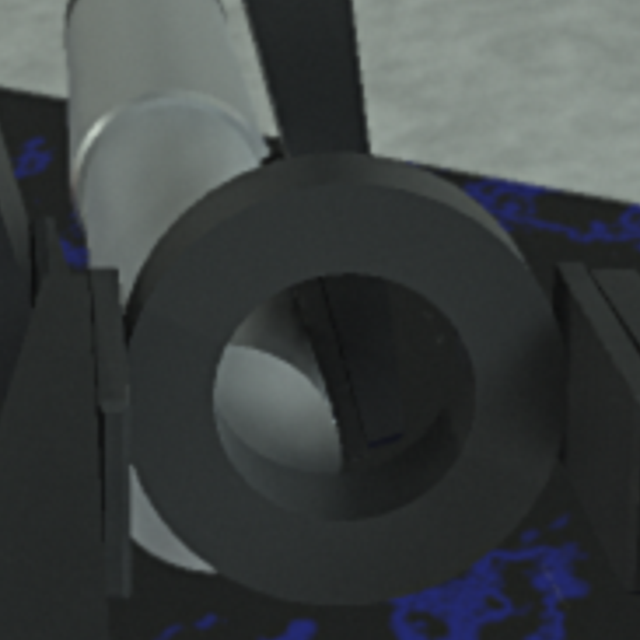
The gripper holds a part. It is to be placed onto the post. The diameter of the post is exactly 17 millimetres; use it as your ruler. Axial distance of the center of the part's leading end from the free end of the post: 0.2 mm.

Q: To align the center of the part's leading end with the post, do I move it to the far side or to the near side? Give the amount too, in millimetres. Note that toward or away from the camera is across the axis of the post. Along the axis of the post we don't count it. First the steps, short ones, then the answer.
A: Leading end at [331, 356], post at [220, 459]
Gap along the axis ≈ 0.2 mm
Pushed straight on, it lands at [331, 355]
Its miss has a component of 76.0 px to the near side
Scale that way ≈ 13.49 px/mm
Offset = 76.0 / 13.49 = 5.6 mm
Answer: 5.6 mm to the far side

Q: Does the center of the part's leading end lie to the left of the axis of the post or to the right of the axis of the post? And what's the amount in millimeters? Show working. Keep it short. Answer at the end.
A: Leading end at [331, 356], post at [220, 459]
Gap along the axis ≈ 0.2 mm
Pushed straight on, it lands at [331, 355]
Its miss has a component of 132.7 px right
Scale that way ≈ 14.35 px/mm
Offset = 132.7 / 14.35 = 9.2 mm
Answer: 9.2 mm right

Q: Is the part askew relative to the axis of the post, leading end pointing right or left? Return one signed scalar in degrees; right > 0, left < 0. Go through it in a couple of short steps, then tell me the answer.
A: Leading end at [331, 356]
10 mm back along its center line: [352, 420]
If it were straight, that would be at [352, 420]
The difference has a component of 0.1 px left
At about 15.49 px/mm, that's 0.1 / 15.49 = 0.0 mm
Its tail end leans asin(0.0 / 10) = 0° that way
Answer: 0
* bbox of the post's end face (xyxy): [100, 345, 339, 571]
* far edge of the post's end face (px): [247, 568]
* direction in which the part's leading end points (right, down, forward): [-0.01, -0.16, 0.99]
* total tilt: 0 degrees
